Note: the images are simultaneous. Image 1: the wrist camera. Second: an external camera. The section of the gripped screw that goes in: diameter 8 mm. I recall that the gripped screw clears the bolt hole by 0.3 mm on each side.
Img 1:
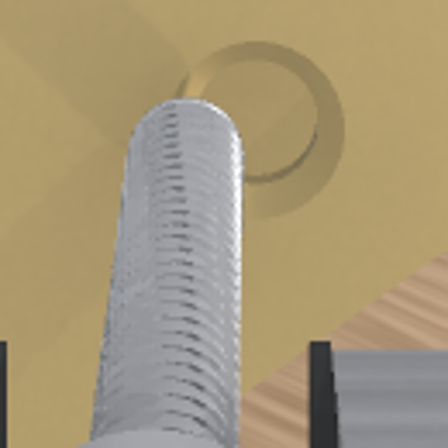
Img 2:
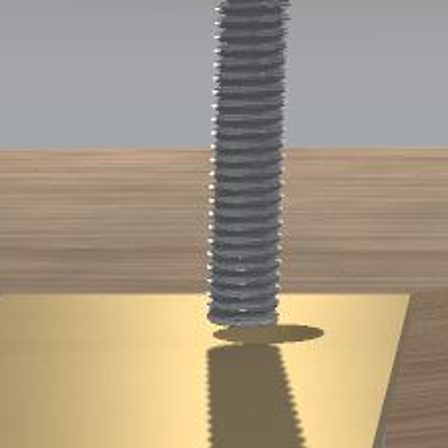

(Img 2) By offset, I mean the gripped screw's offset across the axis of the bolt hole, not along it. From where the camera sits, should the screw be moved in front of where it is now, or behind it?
behind
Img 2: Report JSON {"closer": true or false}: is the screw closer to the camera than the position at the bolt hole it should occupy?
{"closer": true}
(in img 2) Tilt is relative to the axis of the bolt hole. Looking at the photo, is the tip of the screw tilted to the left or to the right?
To the left.
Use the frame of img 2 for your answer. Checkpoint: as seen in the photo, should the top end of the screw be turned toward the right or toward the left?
left
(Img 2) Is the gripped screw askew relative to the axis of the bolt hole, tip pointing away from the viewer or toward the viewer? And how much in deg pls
3° away
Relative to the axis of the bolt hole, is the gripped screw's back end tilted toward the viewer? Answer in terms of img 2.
Yes
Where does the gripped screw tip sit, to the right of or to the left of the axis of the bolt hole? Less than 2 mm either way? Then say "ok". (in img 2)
Left
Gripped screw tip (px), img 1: [186, 150]
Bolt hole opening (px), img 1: [256, 130]
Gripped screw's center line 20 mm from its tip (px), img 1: [173, 314]
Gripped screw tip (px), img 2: [242, 320]
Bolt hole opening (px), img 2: [268, 333]
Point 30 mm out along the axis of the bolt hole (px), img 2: [263, 54]
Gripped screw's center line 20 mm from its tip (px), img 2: [248, 133]
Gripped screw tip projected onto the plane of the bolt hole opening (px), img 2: [242, 340]
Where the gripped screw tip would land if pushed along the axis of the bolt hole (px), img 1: [187, 137]
